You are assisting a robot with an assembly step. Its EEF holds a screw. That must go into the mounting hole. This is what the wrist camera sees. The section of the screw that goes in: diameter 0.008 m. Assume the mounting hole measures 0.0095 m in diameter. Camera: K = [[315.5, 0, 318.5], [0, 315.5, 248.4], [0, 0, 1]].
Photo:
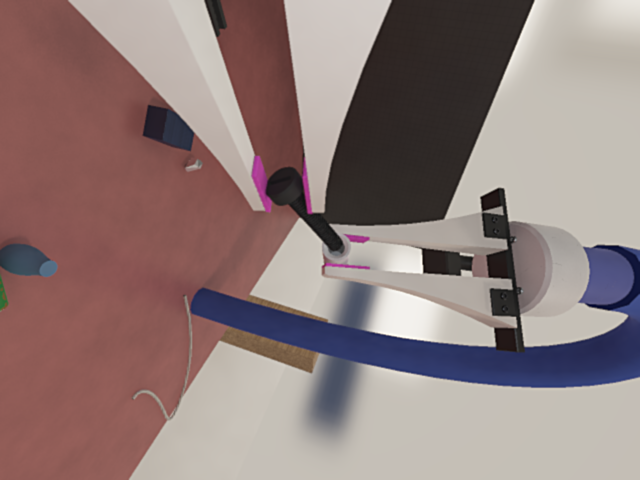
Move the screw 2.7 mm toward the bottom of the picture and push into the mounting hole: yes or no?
No. That move goes the wrong way. Tilt the screw's tail end 26.0° right and 16.5° toward the bottom of the picture, pivoting on its leading end. Move the screw 2.7 mm toward the top of the picture. Then slide it straight in.
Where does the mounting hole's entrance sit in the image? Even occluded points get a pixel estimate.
(336,246)
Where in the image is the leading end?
(336,244)
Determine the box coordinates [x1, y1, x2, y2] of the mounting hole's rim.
[327, 238, 345, 255]
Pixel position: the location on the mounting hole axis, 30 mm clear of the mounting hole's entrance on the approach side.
(337,230)
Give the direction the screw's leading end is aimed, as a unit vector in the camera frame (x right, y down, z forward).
[0.47, 0.48, 0.74]
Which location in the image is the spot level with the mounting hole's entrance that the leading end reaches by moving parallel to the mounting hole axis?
(336,251)
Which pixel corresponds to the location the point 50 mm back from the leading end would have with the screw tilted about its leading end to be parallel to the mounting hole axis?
(338,208)
